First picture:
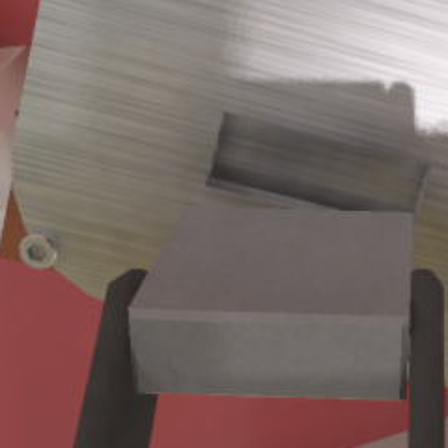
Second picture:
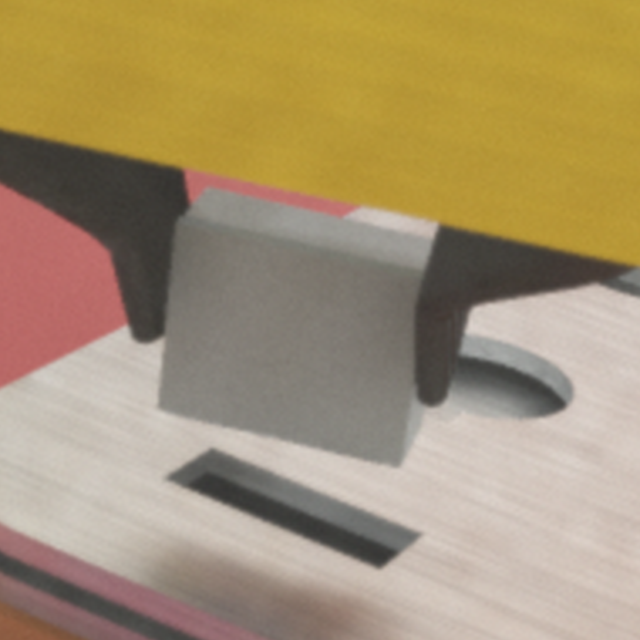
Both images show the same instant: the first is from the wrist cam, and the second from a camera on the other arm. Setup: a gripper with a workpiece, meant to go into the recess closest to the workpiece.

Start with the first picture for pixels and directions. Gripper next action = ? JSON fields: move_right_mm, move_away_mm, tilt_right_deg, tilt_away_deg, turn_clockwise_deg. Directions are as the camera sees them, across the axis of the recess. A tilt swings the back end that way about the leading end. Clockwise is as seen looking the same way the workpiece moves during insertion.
{"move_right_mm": 0.3, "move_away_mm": -3.6, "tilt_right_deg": 1, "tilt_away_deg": -4, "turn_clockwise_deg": 14}

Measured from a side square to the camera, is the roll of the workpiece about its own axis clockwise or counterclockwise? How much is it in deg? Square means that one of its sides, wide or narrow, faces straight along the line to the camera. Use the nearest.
counterclockwise, 14 deg

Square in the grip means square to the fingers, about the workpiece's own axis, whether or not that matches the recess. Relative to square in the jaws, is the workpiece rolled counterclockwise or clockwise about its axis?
clockwise
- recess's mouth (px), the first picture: [318, 176]
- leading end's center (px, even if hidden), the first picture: [300, 242]
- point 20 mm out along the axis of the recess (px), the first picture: [301, 252]
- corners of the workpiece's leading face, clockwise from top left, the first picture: [193, 208], [407, 215], [405, 275], [195, 269]
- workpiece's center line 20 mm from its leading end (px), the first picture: [269, 355]
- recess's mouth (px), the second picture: [293, 506]
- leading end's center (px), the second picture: [290, 423]
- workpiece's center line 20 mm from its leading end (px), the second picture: [314, 234]
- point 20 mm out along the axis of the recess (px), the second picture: [326, 324]
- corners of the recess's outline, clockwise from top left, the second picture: [161, 478], [211, 447], [424, 534], [380, 570]
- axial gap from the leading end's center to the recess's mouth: 11 mm
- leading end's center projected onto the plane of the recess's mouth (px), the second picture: [273, 519]
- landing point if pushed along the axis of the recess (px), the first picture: [309, 203]
